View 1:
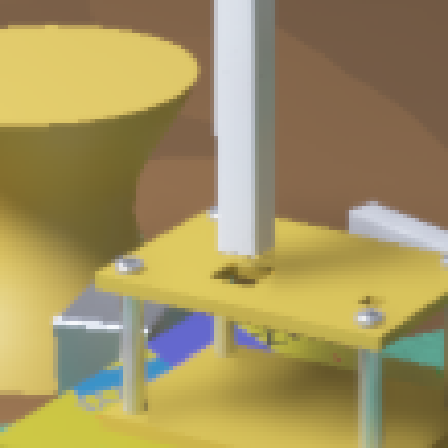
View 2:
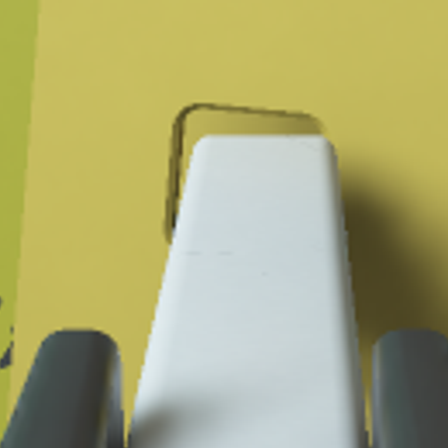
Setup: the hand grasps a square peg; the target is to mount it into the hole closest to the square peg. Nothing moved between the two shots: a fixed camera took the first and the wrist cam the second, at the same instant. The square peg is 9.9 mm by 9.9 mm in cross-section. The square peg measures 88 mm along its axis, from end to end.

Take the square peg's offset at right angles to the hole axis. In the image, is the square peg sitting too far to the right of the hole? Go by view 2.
Yes

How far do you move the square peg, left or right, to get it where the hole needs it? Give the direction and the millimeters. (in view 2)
1.7 mm left

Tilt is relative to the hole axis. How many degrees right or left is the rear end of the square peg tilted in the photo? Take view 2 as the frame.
4.2° right.

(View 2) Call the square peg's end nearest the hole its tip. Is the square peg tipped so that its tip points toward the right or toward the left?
Its tip points toward the left.

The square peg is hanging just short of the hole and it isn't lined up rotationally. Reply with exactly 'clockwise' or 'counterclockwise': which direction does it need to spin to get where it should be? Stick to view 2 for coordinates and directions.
clockwise

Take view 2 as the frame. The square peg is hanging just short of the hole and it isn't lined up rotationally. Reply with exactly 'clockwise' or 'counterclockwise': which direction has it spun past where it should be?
counterclockwise

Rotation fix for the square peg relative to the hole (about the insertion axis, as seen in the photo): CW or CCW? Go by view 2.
CW
